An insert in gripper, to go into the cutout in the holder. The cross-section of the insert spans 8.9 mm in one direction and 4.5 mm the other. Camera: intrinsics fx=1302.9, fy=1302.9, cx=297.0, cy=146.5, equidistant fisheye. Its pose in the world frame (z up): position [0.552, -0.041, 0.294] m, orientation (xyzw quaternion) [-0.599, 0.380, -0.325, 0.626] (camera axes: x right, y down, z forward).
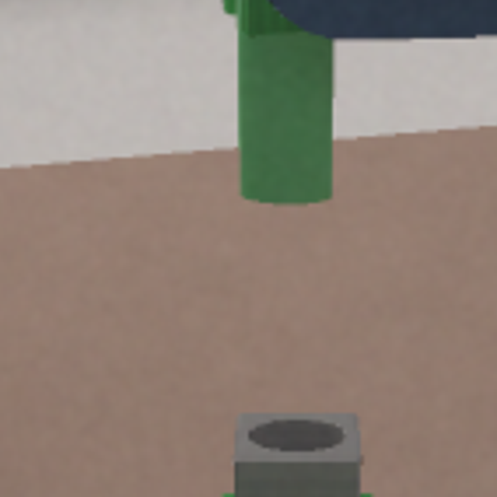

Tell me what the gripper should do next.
Twist the insert 4° anticlockwise, as seen from its tail end. Shift the insert 1.1 mm to the right and 1.3 mm nearer to the camera. Then guide it straight in.
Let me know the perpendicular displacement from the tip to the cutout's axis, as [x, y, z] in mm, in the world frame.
[-0.5, -1.5, -0.6]
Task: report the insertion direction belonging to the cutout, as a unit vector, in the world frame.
[0.29, 0.26, -0.92]
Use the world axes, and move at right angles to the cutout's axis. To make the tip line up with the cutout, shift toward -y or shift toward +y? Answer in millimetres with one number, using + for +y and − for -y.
-1.5
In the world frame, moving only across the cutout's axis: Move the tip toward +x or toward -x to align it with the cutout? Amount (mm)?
0.5 mm -x
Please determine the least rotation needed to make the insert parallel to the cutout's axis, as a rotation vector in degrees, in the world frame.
[0, 0, 0]
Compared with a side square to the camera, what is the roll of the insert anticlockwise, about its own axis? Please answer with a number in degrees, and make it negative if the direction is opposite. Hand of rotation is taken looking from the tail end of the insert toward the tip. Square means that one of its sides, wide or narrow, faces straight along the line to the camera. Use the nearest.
-5
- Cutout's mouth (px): [297, 434]
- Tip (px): [285, 194]
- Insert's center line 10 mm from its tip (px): [285, 96]
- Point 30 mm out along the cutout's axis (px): [297, 172]
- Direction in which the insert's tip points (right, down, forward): [0.00, 0.93, 0.38]
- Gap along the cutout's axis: 27.2 mm
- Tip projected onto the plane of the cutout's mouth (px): [286, 427]
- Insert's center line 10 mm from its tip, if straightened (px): [285, 96]
